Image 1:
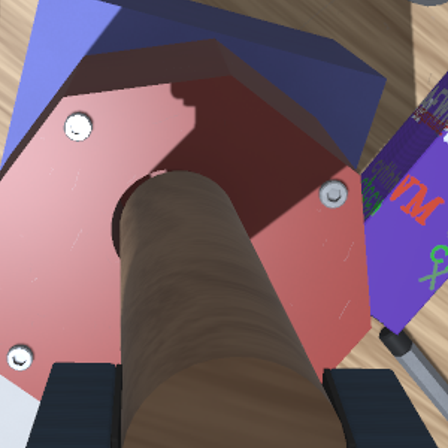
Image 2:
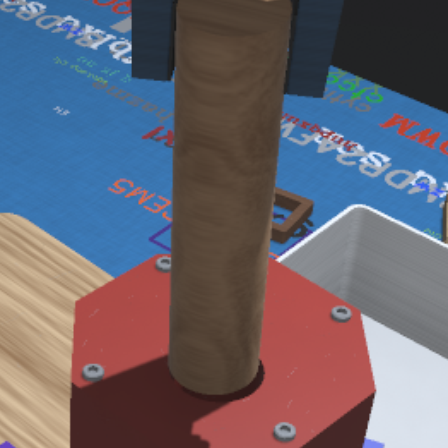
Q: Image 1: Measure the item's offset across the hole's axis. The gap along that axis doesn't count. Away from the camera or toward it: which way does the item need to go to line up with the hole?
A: away
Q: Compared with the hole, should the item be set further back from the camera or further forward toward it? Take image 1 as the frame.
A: Further back
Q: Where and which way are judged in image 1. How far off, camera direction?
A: 1 mm too close to the camera.
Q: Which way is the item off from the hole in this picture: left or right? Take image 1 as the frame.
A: right
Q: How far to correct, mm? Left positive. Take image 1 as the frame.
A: 1 mm
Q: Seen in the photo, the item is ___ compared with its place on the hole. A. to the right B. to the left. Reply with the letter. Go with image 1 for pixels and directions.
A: A
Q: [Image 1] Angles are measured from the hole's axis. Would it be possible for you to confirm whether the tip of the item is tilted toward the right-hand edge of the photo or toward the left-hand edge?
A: It is tilted toward the left-hand edge.
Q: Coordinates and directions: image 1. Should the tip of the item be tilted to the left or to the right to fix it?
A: The tip should be tilted to the right.
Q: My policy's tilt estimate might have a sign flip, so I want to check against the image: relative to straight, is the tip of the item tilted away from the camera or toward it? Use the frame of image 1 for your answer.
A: The tip is tilted away from the camera.
